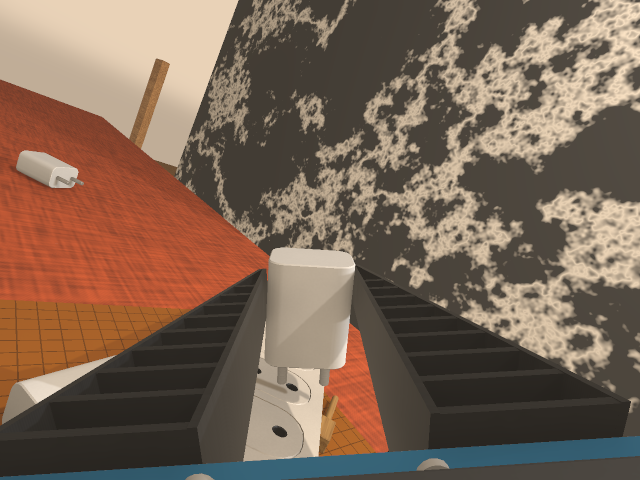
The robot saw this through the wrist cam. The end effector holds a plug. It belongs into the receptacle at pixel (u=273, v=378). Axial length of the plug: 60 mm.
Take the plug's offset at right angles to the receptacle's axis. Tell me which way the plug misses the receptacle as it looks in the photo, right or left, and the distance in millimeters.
Right, 13 millimeters
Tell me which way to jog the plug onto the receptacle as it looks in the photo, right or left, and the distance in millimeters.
Left, 13 millimeters
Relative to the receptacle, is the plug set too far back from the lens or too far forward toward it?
Too far forward toward the lens, 5 mm.
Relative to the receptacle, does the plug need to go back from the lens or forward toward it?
Back from the lens, 5 mm.
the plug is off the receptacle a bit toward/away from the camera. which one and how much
toward, 5 mm
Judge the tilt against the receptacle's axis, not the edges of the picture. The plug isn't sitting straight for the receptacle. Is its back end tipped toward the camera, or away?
Toward
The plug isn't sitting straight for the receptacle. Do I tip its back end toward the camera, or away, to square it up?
Away
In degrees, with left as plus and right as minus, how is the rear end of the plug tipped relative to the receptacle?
+19°
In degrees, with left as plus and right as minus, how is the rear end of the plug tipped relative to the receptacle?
+19°
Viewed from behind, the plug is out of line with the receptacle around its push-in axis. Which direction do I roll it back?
Clockwise
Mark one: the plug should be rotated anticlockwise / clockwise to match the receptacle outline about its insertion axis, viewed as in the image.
clockwise
